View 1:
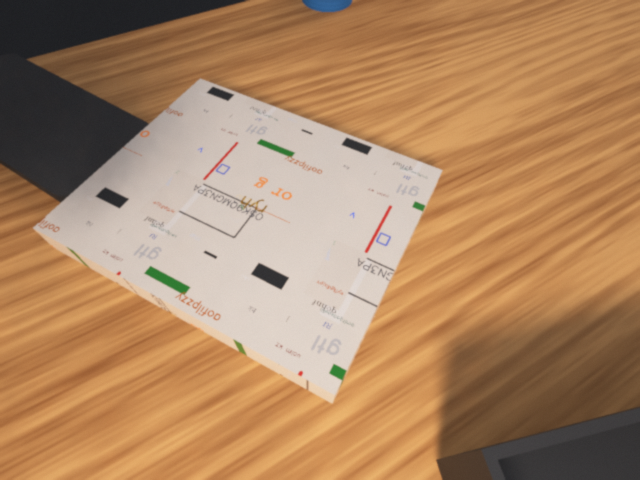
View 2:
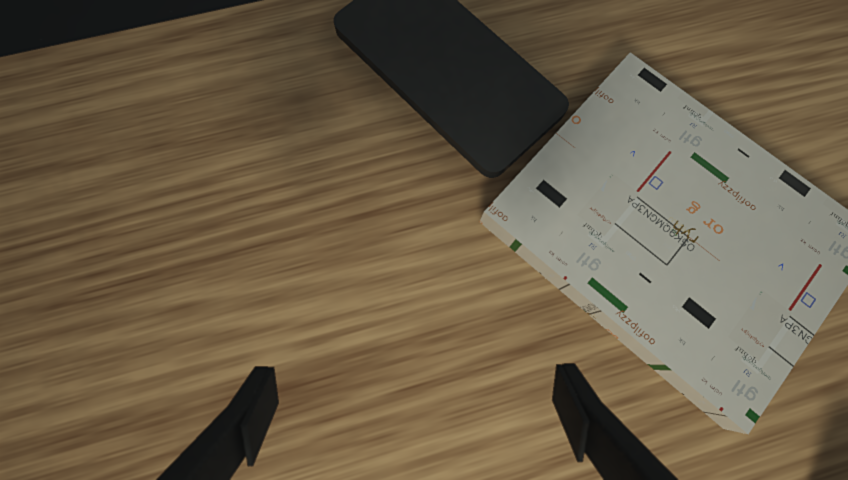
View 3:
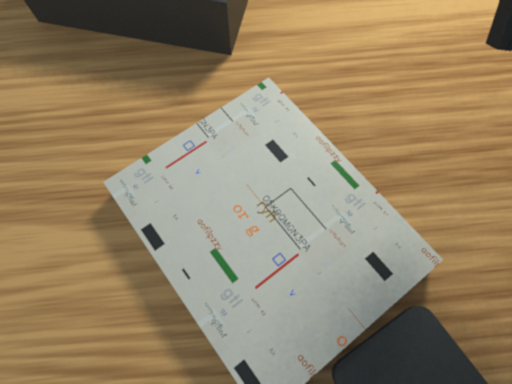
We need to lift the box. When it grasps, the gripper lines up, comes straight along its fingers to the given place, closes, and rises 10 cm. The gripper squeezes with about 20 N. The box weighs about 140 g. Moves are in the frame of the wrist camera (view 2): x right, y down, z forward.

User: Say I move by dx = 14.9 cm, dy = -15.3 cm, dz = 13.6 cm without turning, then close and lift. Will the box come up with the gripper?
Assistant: No

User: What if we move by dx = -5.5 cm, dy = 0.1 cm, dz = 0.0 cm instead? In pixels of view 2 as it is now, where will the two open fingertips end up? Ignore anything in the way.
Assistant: [122, 388] and [400, 385]

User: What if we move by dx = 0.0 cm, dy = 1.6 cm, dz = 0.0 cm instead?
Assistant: [277, 429] and [553, 426]

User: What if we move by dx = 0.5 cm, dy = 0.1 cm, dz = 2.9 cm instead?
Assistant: [312, 365] and [546, 363]
